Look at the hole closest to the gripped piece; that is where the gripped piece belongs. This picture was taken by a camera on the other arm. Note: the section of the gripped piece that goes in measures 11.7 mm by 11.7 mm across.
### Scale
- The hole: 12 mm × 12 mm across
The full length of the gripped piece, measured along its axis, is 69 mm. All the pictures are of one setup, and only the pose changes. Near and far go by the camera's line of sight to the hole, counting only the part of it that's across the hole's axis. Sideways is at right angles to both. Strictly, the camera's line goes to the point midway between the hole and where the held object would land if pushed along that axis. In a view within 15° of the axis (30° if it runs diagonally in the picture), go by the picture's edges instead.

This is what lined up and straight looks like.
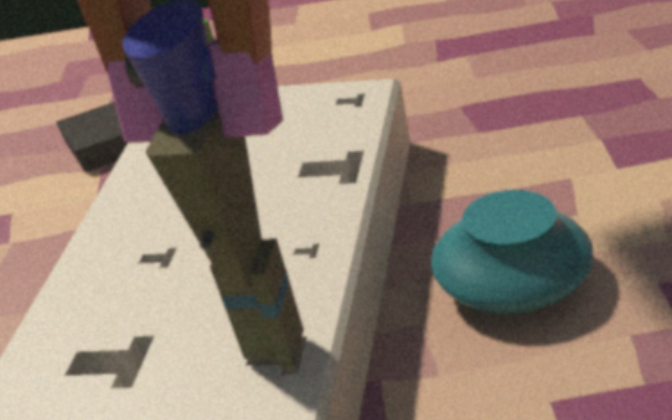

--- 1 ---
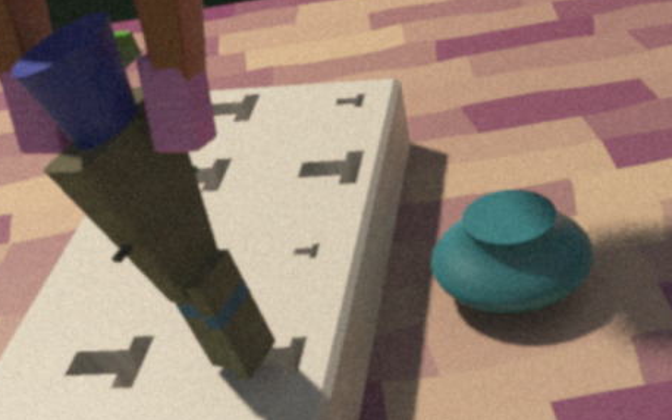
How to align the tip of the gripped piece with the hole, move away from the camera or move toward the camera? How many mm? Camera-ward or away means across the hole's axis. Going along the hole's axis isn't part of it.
away, 0.2 mm
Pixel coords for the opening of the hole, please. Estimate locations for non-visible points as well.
[275, 356]
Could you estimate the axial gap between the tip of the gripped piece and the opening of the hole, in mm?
2.1 mm

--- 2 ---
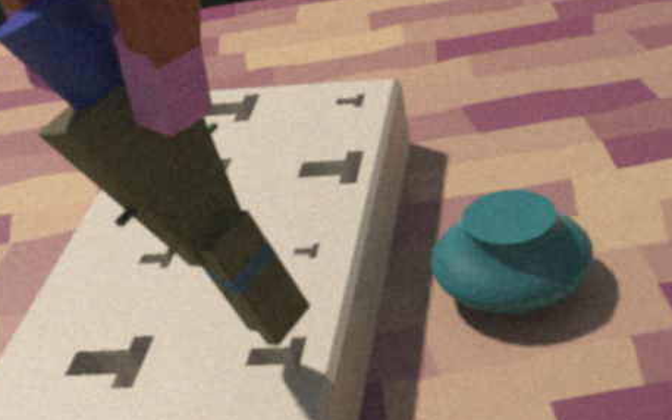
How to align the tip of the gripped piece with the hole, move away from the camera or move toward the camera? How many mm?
away, 3.1 mm
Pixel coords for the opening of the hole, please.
[275, 356]
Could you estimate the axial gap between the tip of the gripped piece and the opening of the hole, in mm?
10.3 mm

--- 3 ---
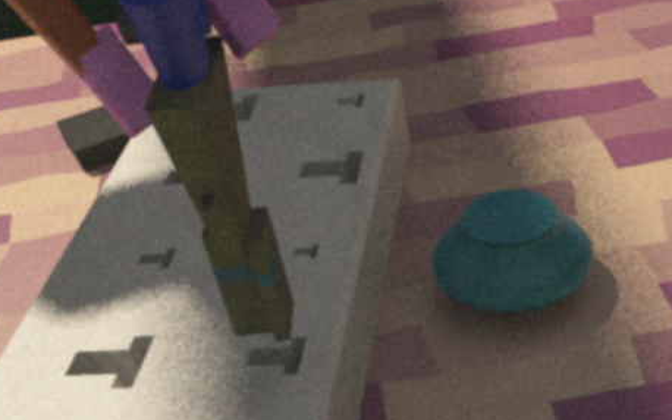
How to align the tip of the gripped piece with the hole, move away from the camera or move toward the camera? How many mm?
0.0 mm
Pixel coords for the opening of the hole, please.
[275, 356]
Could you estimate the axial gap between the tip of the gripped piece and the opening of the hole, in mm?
8.4 mm

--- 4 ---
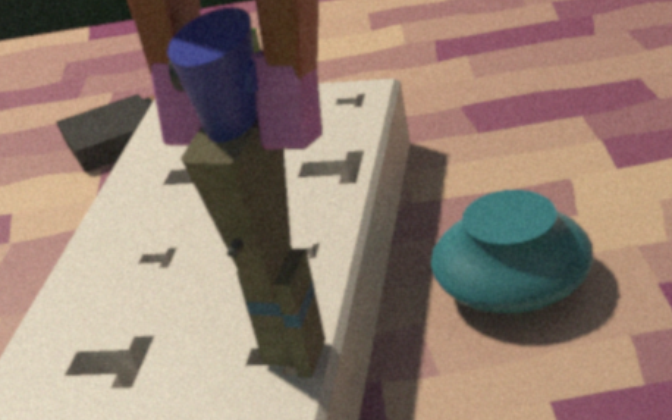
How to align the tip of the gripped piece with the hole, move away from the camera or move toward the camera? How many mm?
away, 3.1 mm
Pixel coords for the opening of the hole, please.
[275, 356]
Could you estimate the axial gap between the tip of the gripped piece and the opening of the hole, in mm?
0.4 mm
